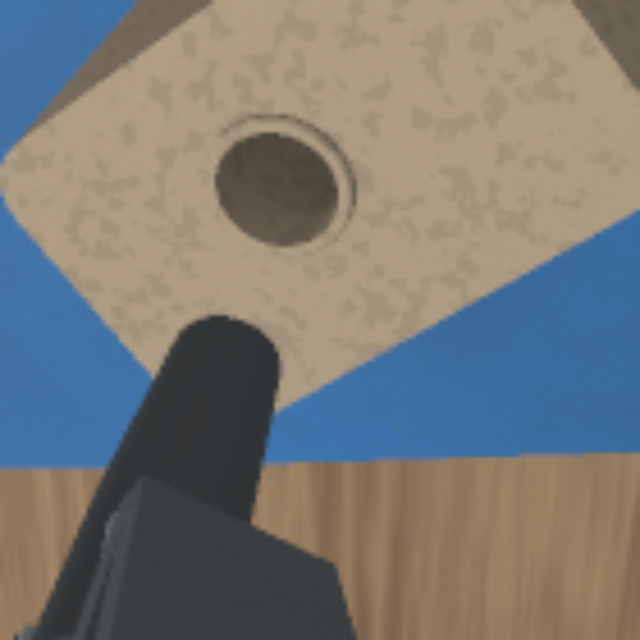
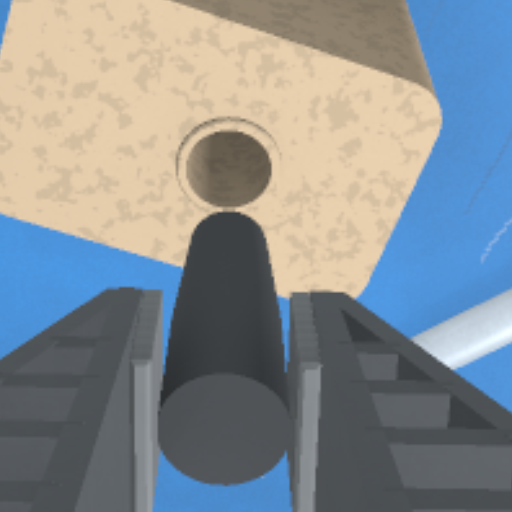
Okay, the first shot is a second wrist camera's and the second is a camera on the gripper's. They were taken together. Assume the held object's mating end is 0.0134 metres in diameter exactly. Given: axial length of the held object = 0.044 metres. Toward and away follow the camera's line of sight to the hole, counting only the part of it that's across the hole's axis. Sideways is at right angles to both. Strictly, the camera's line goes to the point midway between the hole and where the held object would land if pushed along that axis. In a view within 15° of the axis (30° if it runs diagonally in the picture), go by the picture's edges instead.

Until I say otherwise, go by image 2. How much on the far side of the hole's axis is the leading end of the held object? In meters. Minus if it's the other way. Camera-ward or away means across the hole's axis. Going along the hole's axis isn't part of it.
-0.004
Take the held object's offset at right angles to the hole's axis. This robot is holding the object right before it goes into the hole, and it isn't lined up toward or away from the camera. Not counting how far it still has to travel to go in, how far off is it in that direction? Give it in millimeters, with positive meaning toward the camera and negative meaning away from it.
+4 mm
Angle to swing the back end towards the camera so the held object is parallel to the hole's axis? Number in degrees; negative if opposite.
-5
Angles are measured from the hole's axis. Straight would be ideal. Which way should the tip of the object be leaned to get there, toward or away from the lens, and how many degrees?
Toward the lens, 5°
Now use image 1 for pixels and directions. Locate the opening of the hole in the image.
(276, 190)
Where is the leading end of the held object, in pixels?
(226, 362)
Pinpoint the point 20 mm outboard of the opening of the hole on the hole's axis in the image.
(224, 284)
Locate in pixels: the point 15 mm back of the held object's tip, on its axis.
(190, 461)
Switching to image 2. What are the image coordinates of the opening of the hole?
(228, 170)
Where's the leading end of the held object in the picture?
(228, 246)
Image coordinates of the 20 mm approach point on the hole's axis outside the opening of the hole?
(227, 233)
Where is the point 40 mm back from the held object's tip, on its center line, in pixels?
(224, 408)
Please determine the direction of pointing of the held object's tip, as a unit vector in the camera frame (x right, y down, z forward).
[0.00, -0.51, 0.86]
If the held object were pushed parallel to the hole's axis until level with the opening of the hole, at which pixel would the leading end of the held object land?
(230, 148)
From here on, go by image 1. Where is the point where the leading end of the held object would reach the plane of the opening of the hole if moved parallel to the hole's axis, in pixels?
(304, 211)
